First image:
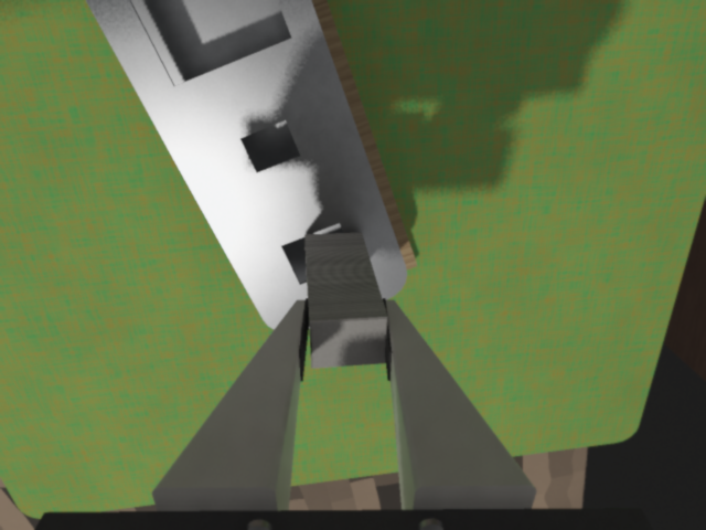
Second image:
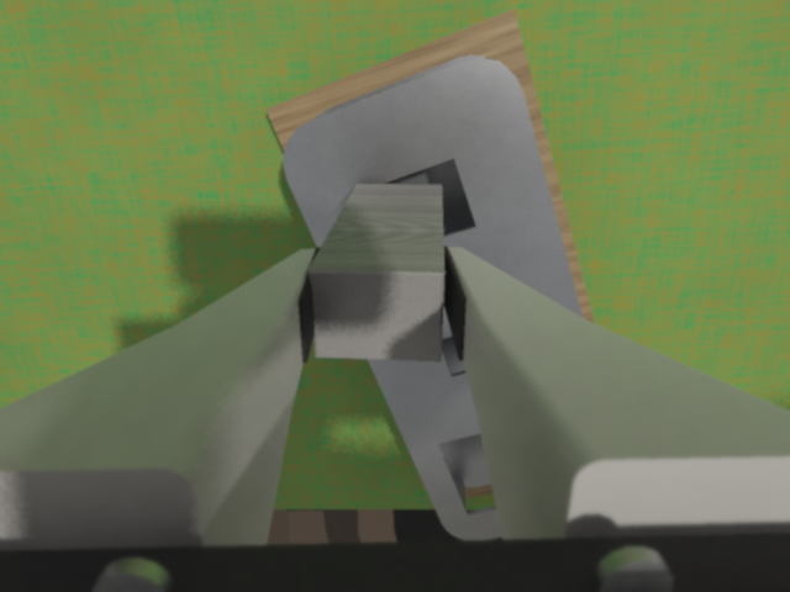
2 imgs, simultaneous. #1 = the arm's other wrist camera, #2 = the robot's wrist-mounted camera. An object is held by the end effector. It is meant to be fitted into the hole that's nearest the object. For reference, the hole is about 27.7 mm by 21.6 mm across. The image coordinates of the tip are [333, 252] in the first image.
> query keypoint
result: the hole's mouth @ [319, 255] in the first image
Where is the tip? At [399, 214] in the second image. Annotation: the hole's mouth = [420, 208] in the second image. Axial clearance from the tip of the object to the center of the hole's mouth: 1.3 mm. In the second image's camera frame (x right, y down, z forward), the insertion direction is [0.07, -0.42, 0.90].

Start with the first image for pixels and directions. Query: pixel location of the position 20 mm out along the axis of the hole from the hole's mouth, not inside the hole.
[321, 276]

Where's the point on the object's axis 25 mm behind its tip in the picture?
[338, 279]

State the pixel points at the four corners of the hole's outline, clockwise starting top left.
[280, 245], [339, 223], [356, 263], [299, 285]

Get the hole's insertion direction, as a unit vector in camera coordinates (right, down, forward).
[-0.11, -0.46, 0.88]

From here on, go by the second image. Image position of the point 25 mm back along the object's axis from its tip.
[393, 242]

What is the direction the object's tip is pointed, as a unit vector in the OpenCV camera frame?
[0.07, -0.42, 0.90]

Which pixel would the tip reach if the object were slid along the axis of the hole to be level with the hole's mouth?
[399, 213]

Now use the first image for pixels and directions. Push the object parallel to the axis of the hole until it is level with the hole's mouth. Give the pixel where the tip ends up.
[333, 251]

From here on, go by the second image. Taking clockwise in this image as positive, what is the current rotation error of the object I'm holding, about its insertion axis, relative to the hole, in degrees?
+20°

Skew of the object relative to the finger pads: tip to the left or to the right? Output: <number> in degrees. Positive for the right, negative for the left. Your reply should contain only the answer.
5

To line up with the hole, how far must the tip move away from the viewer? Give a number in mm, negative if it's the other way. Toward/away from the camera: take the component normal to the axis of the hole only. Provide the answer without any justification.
-3

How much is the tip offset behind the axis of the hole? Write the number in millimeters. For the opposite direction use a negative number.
3
